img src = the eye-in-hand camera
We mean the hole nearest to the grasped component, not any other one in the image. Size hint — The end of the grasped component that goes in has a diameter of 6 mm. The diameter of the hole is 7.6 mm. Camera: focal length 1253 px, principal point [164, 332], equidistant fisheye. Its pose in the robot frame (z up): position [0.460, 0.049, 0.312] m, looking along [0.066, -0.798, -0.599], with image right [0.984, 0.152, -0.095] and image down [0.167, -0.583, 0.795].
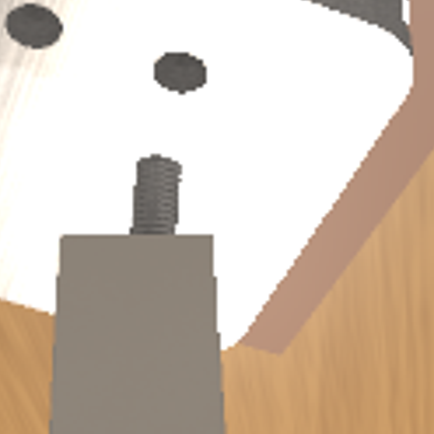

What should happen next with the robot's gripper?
Swing the grasped component's tail end 2.5° left and 16.4° towards the camera, pivoting on its tip. Shift the grasped component 1.1 mm right and 0.8 mm towards the camera. Then guide it straight in.
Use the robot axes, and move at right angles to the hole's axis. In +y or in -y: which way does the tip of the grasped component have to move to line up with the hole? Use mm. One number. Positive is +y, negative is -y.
0.8
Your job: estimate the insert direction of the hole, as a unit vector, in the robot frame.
[0.00, 0.00, -1.00]
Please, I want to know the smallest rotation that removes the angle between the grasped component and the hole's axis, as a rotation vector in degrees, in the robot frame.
[-16, -4, 0]
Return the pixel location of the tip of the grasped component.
[159, 165]
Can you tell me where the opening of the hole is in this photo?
[180, 72]
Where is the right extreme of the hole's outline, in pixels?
[208, 76]
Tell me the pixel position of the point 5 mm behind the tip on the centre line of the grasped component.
[156, 201]
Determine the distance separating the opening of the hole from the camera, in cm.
16.7 cm
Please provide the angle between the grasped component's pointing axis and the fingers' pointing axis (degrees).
17.3°
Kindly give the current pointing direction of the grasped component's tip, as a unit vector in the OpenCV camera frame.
[0.07, -0.93, 0.35]
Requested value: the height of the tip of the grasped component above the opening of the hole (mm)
16.8 mm
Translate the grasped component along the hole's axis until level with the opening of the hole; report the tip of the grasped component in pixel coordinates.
[171, 75]
